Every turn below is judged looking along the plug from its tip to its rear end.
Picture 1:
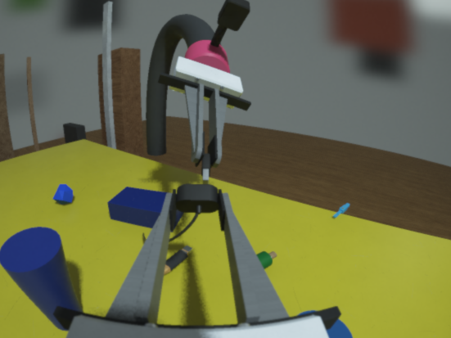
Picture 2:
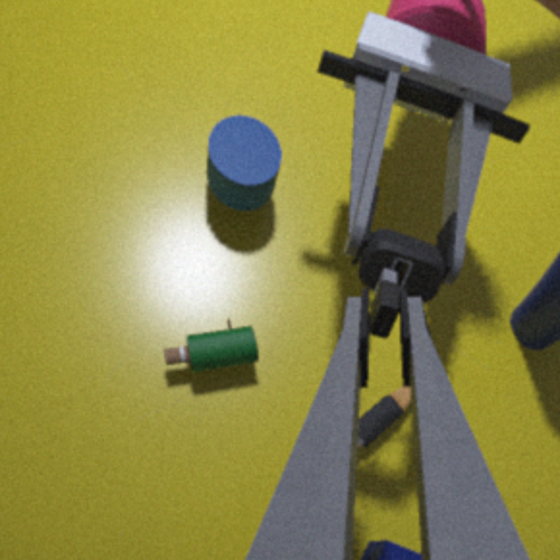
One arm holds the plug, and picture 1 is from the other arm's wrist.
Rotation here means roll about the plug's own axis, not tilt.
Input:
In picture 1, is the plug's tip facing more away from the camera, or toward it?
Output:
toward
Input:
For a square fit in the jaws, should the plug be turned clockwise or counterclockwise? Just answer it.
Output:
clockwise
